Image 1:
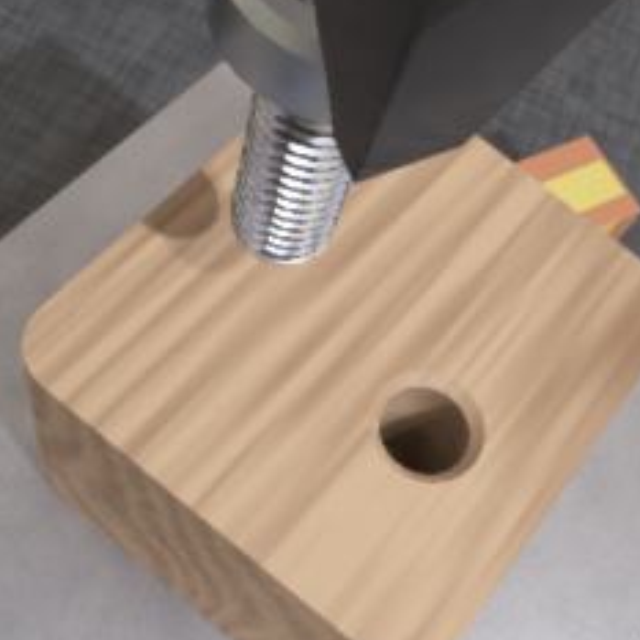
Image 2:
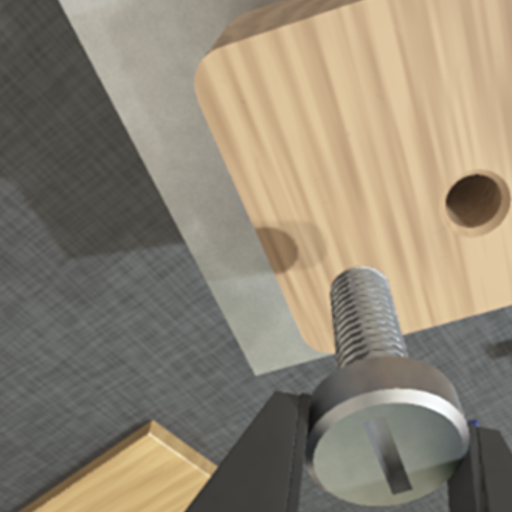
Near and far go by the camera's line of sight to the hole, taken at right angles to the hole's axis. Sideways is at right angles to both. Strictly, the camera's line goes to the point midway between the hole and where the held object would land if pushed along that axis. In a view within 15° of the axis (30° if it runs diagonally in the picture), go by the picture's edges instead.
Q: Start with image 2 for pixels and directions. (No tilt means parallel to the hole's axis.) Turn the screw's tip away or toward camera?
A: away

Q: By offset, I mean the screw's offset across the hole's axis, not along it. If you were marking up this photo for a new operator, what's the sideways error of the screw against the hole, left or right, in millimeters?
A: Left, 27.2 mm
